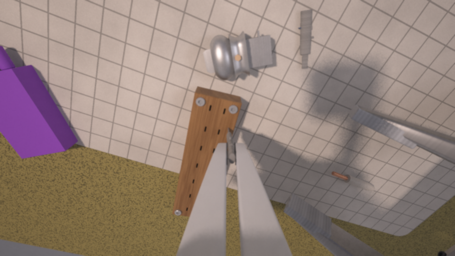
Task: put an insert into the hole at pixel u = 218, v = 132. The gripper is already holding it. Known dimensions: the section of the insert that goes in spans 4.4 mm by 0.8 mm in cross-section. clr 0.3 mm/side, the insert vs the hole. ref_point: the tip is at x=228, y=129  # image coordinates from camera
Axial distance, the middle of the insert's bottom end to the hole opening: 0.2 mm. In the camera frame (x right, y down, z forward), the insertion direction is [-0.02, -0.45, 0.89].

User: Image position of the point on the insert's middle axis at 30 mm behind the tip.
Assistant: x=231, y=150

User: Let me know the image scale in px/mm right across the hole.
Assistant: 1.2

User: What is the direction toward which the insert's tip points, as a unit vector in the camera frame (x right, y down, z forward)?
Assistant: [-0.06, -0.45, 0.89]

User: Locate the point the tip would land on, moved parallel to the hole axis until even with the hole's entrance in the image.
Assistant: x=228, y=129

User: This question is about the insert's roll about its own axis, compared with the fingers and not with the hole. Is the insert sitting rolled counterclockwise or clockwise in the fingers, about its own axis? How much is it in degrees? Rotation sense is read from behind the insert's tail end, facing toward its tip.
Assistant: Unclear from this view: probably between 30 degrees clockwise and 19 degrees counterclockwise. I'd look again from closer, or from another side.

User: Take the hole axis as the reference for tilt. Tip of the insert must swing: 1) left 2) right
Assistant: 2

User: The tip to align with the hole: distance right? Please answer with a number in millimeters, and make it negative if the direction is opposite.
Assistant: -7.6

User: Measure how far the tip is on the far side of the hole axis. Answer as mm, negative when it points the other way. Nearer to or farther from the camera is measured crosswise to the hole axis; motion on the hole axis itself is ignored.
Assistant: -2.0

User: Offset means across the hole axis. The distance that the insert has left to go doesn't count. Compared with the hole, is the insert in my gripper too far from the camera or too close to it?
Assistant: It's too close to the camera.

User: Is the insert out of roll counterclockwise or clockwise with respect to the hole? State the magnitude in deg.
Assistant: Hard to tell from this view: probably between 14 degrees clockwise and 35 degrees counterclockwise. I'd look again from closer, or from another side.
